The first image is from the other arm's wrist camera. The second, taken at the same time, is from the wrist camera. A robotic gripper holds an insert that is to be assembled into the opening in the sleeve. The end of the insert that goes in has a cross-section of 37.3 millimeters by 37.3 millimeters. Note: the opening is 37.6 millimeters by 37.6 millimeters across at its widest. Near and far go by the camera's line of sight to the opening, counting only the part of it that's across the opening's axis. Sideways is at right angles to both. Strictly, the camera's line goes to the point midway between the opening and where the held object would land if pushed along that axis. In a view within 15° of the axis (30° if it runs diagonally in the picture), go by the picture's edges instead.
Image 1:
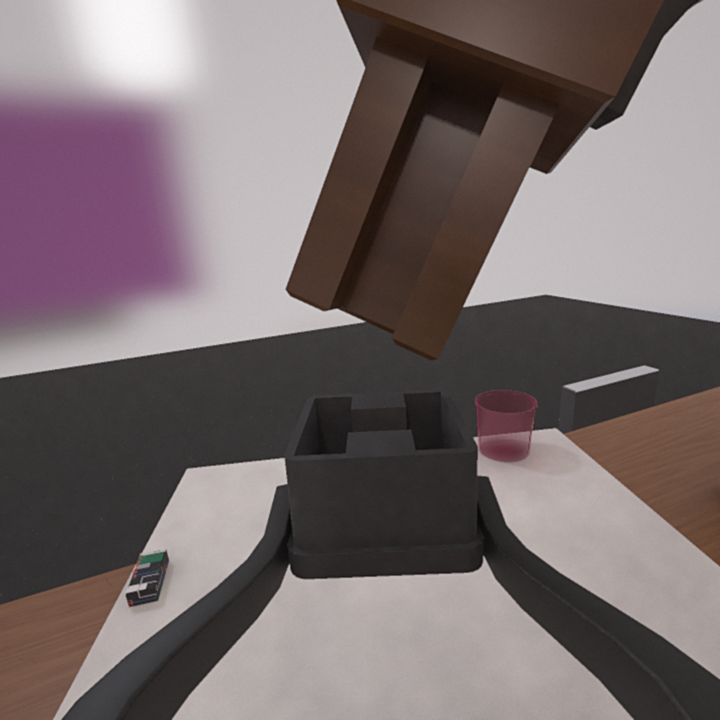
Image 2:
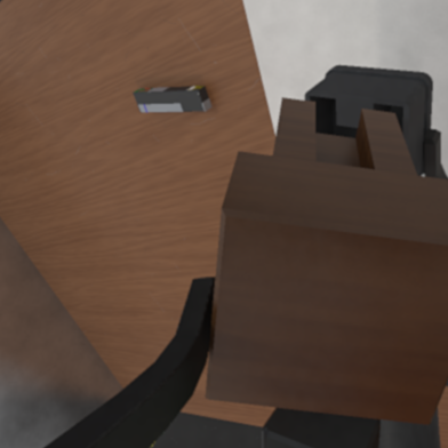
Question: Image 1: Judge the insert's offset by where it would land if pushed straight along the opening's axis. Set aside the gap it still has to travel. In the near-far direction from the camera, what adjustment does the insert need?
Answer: Move it nearer the camera.
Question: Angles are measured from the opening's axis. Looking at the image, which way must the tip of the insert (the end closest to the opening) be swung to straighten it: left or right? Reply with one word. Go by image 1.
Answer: right
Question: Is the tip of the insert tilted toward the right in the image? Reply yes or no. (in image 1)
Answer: no
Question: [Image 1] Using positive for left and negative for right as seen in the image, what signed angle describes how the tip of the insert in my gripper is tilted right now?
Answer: 26°
